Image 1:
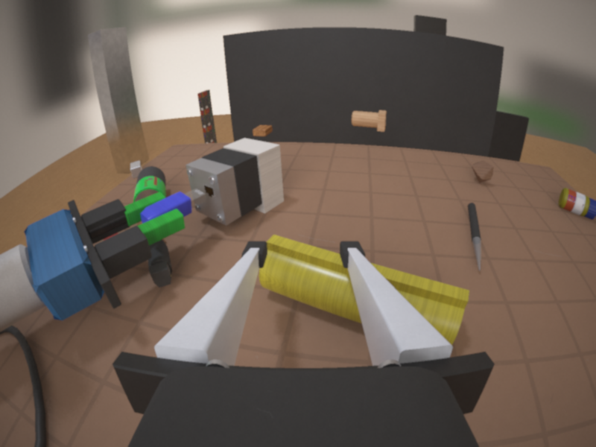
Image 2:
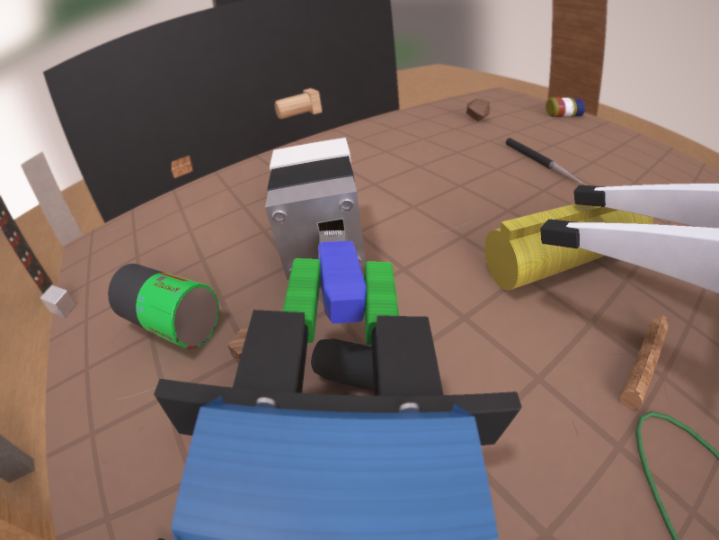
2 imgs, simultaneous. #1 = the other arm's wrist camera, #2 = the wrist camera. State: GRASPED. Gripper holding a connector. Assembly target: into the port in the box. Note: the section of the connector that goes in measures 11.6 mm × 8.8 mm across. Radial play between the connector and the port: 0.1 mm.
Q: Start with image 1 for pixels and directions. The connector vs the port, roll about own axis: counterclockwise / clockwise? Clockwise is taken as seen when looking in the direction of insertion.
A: Clockwise
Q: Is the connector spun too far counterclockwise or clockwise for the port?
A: Clockwise
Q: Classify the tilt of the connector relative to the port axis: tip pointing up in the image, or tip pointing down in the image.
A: Down
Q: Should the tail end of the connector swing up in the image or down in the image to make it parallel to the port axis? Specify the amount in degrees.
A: Down, 2°
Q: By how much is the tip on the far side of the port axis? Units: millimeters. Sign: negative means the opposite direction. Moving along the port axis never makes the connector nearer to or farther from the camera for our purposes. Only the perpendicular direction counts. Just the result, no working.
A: 0.1
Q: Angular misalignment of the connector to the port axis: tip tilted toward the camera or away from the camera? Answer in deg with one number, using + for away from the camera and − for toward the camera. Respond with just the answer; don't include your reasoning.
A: 4
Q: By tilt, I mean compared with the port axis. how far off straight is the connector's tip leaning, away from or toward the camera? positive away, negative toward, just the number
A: +4°
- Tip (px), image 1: (201, 194)
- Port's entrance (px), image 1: (209, 190)
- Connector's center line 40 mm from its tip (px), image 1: (158, 215)
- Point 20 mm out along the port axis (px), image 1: (188, 201)
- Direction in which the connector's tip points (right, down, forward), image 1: [0.56, -0.42, 0.71]
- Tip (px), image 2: (332, 236)
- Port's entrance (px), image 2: (331, 227)
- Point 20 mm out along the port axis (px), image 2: (334, 252)
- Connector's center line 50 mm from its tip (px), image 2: (347, 309)
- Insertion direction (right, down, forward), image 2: [-0.12, -0.64, 0.76]
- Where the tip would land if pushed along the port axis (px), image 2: (331, 227)
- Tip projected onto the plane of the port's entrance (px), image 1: (209, 190)
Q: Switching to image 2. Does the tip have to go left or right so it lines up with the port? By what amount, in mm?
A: Right, 0.1 mm
